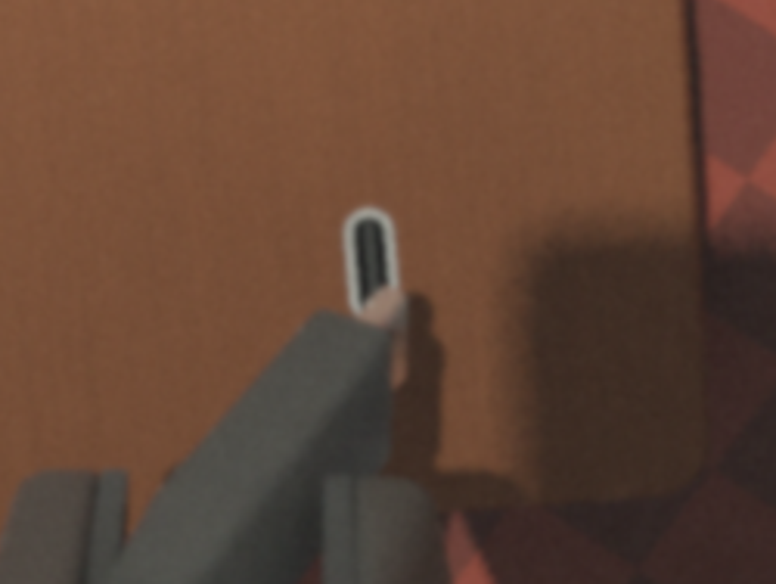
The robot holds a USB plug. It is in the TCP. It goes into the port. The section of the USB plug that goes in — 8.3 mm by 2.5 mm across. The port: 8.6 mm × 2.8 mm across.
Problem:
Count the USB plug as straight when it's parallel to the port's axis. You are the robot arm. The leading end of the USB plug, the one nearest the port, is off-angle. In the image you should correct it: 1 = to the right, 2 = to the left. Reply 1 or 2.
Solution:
2
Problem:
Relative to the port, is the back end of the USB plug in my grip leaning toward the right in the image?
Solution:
No
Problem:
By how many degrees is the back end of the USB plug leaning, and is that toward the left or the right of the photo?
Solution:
27°, toward the left.
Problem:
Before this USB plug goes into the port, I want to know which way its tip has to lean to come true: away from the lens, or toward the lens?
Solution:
Away from the lens
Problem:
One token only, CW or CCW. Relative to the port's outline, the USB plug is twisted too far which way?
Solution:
CW
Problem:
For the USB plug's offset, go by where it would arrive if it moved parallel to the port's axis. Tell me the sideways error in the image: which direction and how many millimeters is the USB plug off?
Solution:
Right, 1.3 mm
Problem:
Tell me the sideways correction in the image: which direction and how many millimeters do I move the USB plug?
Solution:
Left, 1.3 mm
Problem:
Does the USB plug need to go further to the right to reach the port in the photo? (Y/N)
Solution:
N
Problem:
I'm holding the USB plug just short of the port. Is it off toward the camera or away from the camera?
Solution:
It's off away from the camera.
